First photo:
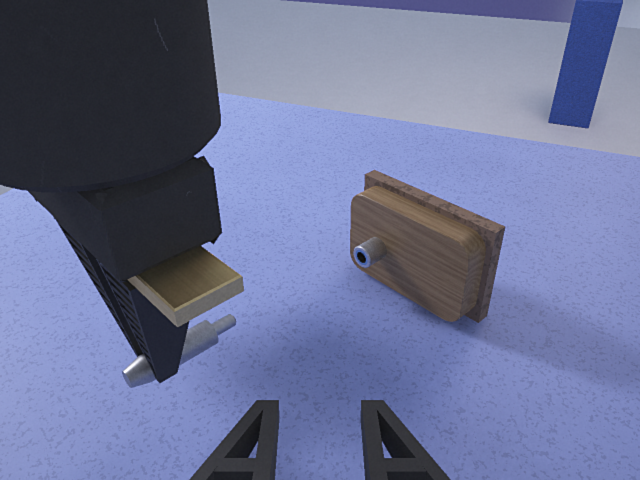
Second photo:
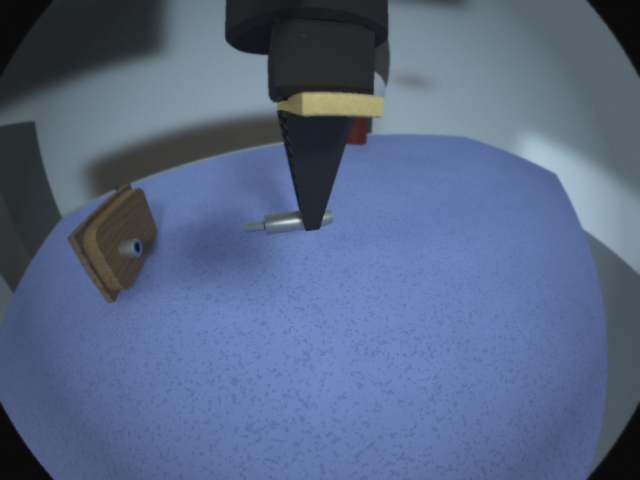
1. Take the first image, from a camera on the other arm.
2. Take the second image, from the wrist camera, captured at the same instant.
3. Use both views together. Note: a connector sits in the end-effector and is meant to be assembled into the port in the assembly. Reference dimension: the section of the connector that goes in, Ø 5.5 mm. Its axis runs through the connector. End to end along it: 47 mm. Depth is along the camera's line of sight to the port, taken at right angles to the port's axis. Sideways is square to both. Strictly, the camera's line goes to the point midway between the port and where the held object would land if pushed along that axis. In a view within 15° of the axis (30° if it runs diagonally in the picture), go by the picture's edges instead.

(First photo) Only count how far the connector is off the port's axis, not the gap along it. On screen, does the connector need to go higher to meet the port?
No
